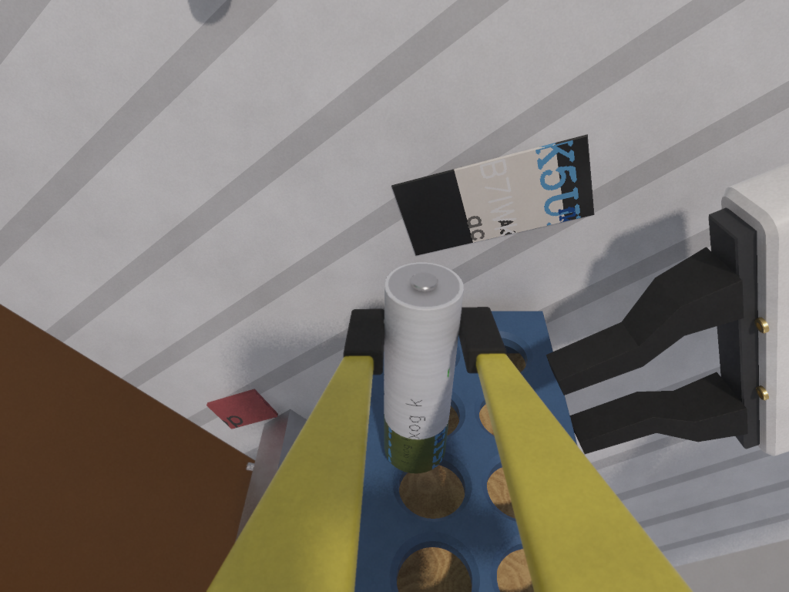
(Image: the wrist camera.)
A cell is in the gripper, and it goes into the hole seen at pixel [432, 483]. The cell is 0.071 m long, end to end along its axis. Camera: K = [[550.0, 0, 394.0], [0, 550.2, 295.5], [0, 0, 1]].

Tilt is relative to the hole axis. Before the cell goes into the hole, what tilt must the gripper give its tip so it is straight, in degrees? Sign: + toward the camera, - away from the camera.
-3°

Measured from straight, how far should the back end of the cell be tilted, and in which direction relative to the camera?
3°, toward the camera

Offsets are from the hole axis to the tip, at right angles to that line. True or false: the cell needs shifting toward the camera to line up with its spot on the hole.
True

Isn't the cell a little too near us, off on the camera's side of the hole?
No

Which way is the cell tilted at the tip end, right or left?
Left

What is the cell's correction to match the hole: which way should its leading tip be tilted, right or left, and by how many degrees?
Right, 2 degrees

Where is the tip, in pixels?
(414, 447)

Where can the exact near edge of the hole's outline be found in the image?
(431, 515)

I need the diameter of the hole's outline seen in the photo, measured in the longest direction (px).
67 px

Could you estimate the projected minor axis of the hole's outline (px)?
61 px

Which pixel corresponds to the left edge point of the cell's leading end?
(384, 445)

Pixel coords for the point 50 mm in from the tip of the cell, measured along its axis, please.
(420, 339)

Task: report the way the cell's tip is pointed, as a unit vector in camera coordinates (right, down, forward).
[-0.01, 0.79, 0.62]

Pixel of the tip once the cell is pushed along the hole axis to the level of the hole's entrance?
(414, 457)

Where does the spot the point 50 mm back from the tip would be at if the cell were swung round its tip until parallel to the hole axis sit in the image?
(415, 346)

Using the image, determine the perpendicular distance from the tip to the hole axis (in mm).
12 mm
